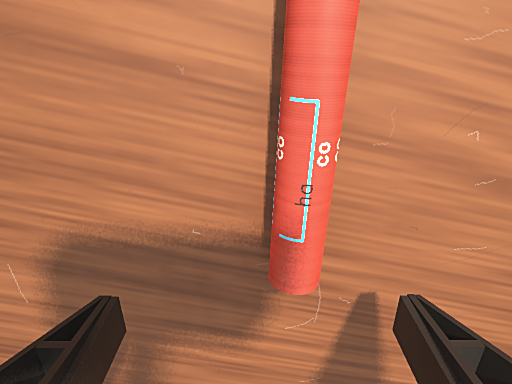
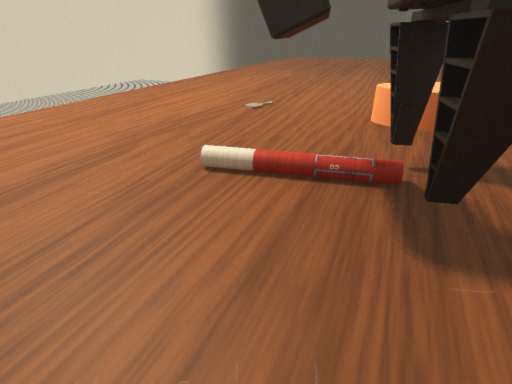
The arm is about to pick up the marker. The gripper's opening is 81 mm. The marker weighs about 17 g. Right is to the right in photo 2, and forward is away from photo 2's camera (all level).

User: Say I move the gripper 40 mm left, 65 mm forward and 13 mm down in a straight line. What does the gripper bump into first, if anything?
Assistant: The marker
